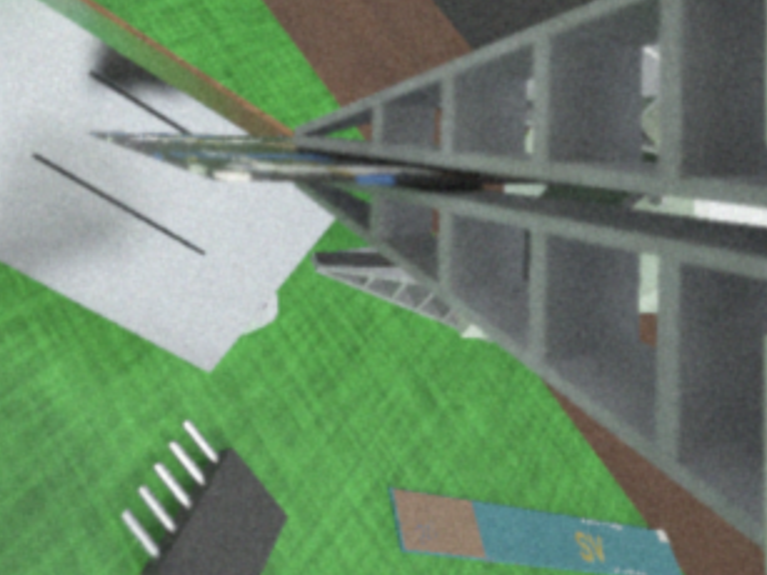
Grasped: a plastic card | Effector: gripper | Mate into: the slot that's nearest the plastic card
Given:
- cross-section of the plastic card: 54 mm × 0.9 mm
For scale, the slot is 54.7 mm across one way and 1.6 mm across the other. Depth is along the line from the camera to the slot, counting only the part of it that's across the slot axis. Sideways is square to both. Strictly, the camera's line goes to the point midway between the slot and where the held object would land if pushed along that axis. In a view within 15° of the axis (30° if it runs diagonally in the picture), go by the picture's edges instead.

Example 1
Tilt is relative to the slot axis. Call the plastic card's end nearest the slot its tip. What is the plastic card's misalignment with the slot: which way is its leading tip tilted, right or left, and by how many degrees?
Left, 15 degrees

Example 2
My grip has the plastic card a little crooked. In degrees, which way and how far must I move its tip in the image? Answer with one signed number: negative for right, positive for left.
-15°

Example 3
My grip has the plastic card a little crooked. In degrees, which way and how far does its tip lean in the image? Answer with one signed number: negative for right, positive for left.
15°

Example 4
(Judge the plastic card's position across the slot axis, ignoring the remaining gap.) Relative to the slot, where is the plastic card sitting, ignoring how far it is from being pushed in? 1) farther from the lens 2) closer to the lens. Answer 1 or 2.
2

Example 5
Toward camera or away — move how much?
1.8 mm away from the camera.

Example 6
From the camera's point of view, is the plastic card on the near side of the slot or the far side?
The near side.

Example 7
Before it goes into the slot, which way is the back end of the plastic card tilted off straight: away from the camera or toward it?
The back end is tilted 14° toward the camera.

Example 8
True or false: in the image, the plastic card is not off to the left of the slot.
True

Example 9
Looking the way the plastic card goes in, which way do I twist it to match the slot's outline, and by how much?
Clockwise, 29°
